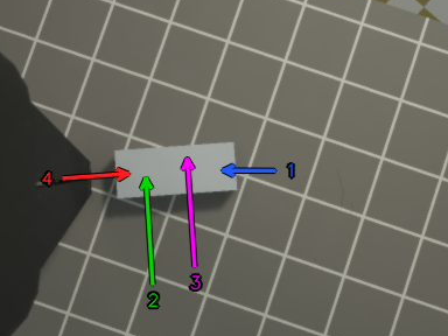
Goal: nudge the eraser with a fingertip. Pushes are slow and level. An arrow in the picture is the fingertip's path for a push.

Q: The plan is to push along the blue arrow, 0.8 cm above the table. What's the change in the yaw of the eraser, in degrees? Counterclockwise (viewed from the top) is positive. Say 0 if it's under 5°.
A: 0
